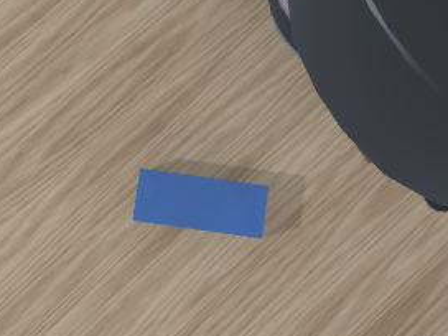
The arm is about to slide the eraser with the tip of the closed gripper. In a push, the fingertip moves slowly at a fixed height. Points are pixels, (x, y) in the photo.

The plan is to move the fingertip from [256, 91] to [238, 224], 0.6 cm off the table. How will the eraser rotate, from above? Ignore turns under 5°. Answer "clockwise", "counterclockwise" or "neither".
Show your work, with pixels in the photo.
In the photo, it goes mostly down.
The center of mass is at [200, 203].
The push's line passes right of the center of mass.
Pushing down, right of the center of mass, turns it clockwise.
Answer: clockwise
